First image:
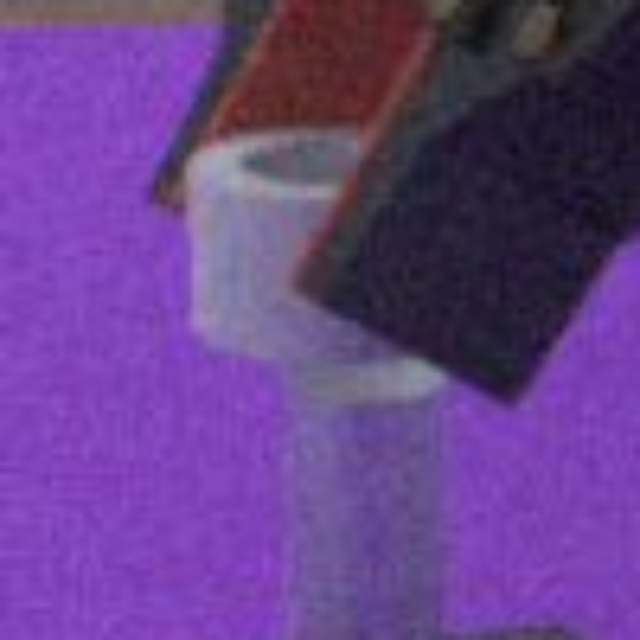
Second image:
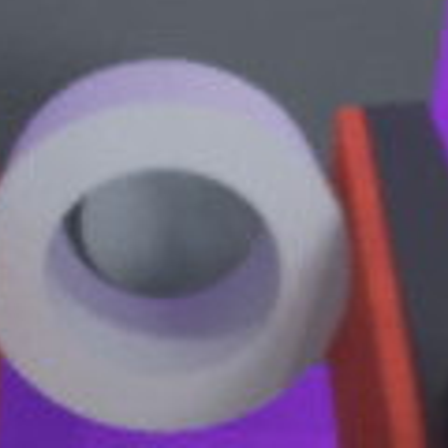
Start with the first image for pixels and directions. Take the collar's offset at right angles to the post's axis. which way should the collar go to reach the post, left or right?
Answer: right

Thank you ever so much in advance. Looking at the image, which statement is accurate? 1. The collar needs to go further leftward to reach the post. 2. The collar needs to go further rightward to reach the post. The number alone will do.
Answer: 2

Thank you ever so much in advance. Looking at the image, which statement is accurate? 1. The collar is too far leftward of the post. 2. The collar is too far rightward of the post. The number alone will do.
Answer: 1

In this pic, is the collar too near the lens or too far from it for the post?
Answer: Too near
